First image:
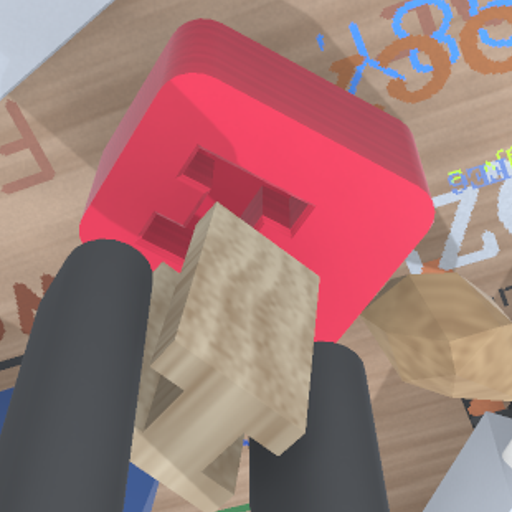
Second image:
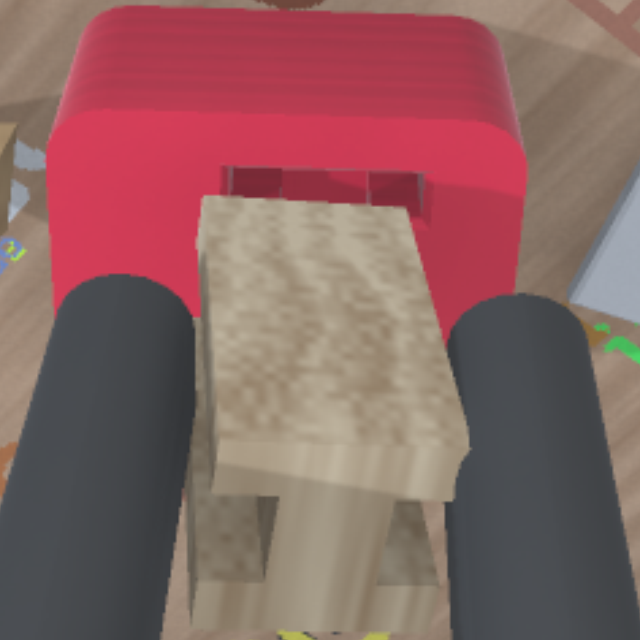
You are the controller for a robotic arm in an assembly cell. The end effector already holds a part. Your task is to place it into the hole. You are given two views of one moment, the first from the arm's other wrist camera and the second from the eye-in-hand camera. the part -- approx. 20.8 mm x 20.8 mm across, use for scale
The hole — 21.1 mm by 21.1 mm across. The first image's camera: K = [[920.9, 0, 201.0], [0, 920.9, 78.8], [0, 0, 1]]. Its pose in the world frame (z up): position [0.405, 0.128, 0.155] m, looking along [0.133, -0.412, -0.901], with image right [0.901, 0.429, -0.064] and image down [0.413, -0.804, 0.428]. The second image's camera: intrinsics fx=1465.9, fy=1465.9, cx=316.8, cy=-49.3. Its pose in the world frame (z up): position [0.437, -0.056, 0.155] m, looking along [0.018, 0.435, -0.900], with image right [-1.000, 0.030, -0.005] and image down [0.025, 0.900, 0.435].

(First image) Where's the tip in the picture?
[230, 279]

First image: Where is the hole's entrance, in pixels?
[223, 224]

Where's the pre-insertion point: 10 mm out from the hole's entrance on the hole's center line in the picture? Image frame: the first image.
[220, 259]

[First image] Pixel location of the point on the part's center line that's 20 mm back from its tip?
[210, 360]

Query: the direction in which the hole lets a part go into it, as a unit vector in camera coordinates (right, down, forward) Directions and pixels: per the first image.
[0.06, -0.43, 0.90]

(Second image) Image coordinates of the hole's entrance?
[323, 254]

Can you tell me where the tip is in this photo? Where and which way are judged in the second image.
[291, 284]

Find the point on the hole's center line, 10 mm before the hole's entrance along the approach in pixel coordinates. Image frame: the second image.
[323, 314]

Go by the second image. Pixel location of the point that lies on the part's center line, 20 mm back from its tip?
[311, 421]

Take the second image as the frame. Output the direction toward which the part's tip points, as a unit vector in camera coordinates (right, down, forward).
[-0.11, -0.42, 0.90]

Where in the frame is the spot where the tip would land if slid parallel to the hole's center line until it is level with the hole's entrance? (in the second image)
[293, 230]

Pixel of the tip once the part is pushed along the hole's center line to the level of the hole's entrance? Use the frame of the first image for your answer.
[231, 246]

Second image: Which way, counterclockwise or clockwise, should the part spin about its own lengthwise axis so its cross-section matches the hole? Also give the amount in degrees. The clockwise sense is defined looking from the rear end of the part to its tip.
7° counterclockwise

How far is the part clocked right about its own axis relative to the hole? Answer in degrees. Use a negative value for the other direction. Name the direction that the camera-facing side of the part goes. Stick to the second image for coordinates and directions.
7

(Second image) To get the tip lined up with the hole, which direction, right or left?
Right

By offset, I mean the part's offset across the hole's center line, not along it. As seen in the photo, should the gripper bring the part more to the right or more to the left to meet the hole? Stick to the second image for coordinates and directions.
It should bring it more to the right.

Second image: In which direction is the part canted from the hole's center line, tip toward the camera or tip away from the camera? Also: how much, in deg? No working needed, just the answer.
1° away

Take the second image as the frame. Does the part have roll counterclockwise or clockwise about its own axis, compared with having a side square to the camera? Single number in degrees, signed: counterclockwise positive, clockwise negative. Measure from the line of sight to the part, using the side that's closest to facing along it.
-15

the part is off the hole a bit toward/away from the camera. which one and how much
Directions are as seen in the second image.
toward, 3 mm

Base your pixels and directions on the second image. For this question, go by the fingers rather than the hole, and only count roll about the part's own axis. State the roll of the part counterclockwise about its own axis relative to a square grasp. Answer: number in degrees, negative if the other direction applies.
-7

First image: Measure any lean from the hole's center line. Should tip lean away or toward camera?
toward

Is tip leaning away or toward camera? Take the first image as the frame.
away

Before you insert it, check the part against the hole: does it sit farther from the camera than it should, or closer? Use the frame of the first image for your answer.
Farther

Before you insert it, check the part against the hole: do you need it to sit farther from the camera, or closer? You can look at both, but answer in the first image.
Closer
